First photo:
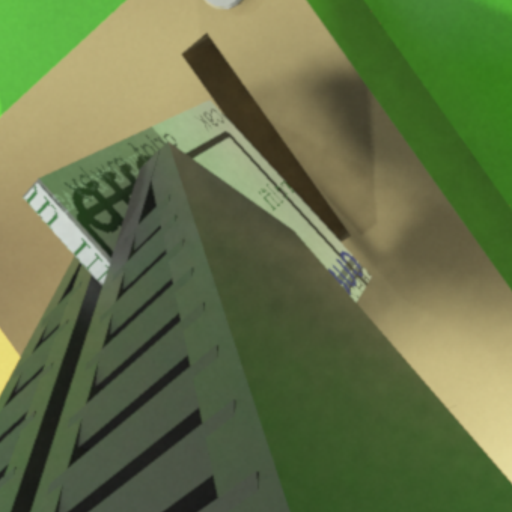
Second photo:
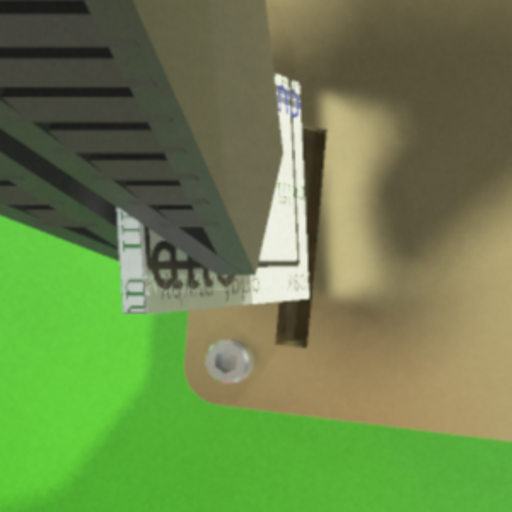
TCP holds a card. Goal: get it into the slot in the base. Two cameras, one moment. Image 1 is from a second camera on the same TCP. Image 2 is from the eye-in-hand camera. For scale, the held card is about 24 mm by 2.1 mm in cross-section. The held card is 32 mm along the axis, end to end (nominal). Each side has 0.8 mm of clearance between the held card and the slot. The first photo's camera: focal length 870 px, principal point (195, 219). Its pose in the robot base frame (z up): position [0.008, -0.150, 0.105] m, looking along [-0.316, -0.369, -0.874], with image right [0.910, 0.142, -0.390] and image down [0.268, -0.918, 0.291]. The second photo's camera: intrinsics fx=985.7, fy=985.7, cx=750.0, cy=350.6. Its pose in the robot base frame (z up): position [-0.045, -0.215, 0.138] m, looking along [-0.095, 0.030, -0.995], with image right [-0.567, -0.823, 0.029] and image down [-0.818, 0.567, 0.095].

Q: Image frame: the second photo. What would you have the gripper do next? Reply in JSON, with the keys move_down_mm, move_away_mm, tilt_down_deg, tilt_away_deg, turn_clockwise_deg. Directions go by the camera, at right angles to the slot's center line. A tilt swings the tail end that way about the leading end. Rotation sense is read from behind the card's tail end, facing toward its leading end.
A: {"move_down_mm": 5.2, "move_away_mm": 0.4, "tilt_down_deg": 0, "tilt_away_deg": 0, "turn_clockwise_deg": 8}
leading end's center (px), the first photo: (283, 193)
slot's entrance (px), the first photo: (265, 144)
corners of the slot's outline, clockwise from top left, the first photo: (180, 54), (206, 32), (351, 235), (322, 253)
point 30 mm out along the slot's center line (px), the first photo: (135, 232)
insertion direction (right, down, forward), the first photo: [0.39, -0.29, 0.87]
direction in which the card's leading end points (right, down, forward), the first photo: [0.39, -0.29, 0.87]
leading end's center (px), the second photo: (295, 192)
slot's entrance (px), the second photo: (301, 237)
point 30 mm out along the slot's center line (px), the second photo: (153, 231)
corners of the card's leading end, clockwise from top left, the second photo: (280, 83), (299, 83), (309, 298), (290, 298)
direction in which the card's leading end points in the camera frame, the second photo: [-0.03, -0.09, 1.00]
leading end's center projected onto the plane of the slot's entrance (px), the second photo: (306, 193)
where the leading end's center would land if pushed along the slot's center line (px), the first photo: (292, 185)

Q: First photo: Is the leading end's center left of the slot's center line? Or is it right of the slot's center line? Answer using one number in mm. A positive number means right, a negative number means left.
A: 3.1

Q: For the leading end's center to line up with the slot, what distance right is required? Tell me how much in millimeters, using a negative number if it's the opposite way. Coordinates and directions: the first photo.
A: -3.1
